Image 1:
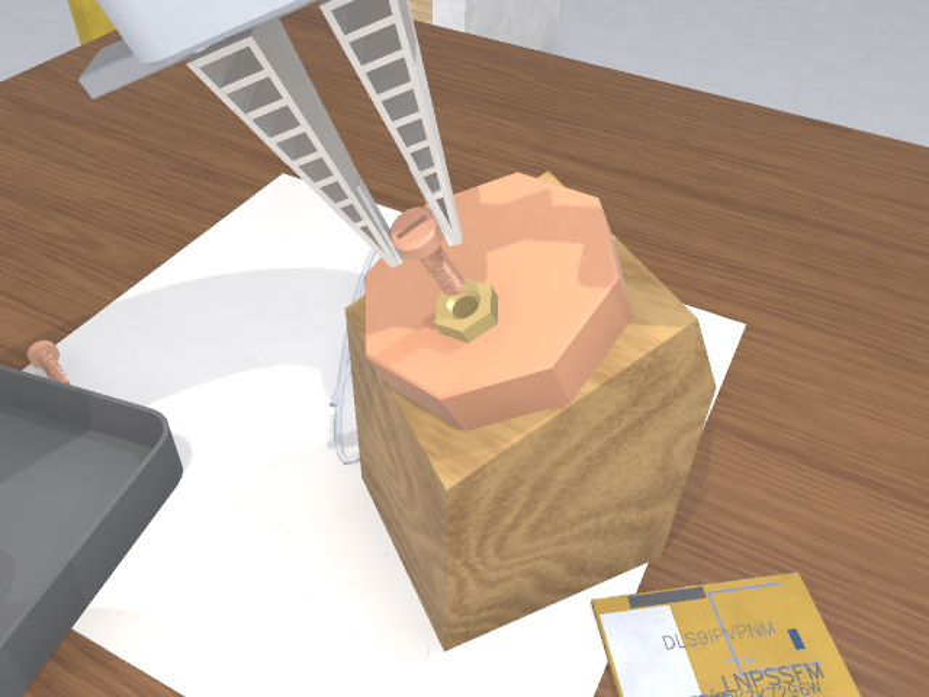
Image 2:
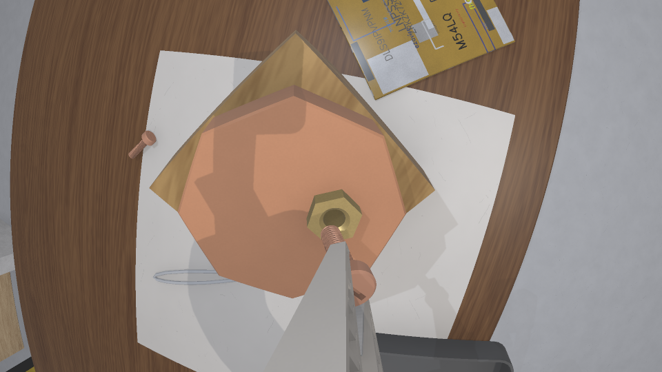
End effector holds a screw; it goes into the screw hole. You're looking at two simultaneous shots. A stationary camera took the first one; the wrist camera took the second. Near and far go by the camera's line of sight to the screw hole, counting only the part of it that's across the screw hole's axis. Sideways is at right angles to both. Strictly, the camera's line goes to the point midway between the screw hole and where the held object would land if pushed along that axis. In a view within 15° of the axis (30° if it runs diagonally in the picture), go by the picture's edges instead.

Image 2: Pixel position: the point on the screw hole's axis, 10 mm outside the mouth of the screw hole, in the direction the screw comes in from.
(337,235)

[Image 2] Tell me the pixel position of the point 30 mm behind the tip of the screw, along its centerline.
(349,281)

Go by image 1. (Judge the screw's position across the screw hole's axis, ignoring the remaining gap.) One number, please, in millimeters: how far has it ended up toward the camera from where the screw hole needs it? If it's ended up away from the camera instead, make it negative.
-2.6 mm

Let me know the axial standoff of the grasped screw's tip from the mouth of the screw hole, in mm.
6.9 mm

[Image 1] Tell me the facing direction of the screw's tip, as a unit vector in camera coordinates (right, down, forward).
[0.34, 0.44, 0.83]

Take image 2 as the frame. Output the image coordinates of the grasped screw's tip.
(330,233)

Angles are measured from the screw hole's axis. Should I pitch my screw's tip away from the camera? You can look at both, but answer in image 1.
No.

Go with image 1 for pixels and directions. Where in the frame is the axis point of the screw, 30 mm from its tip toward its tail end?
(418,235)

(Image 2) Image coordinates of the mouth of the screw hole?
(334,221)

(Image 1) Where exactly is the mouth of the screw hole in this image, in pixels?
(463,304)

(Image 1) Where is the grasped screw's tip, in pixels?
(454,285)

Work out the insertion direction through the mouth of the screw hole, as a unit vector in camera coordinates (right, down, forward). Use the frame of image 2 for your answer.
[-0.09, -0.45, 0.89]

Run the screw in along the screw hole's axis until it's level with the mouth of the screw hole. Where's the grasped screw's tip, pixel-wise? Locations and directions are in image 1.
(462,298)

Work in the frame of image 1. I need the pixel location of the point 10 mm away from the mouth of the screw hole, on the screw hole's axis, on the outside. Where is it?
(451,286)

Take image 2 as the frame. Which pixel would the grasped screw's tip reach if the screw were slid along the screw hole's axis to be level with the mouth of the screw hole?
(328,223)
